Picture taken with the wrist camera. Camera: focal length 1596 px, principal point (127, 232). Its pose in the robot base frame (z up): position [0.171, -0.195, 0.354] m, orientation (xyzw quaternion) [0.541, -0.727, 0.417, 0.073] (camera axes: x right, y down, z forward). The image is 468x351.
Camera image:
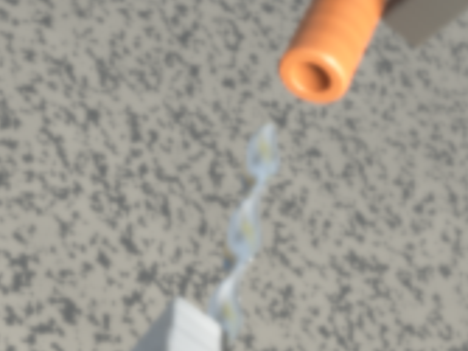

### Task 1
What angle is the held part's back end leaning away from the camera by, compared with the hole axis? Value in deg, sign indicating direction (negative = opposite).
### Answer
4.1

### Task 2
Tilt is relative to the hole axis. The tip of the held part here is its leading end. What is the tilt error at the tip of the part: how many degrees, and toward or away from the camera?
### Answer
4.1° toward the camera

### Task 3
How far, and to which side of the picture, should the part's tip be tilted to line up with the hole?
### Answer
10.3° to the right

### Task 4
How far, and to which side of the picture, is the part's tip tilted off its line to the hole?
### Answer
10.3° to the left

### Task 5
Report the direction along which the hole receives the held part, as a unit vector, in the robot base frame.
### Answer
[0.65, -0.73, 0.23]

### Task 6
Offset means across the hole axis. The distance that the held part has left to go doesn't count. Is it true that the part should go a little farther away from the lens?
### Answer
Yes

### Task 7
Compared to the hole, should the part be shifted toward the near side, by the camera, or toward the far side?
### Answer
Toward the far side, 1.1 mm.

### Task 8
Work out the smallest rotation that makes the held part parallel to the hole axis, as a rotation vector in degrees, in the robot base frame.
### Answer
[2, -1, -11]

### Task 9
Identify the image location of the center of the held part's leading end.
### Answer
(268, 132)

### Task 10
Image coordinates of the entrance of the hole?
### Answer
(311, 78)

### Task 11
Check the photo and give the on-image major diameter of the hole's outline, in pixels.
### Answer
41

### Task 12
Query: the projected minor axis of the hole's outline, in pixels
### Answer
28

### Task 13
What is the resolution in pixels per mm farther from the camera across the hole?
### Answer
6.0

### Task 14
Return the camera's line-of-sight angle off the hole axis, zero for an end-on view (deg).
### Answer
47.1

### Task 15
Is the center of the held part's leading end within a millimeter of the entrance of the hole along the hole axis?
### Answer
No

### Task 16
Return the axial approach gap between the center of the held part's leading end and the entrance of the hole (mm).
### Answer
11.1

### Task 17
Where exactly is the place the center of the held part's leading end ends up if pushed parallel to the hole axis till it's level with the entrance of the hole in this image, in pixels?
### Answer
(301, 66)

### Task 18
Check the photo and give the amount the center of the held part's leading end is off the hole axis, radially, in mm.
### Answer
1.9
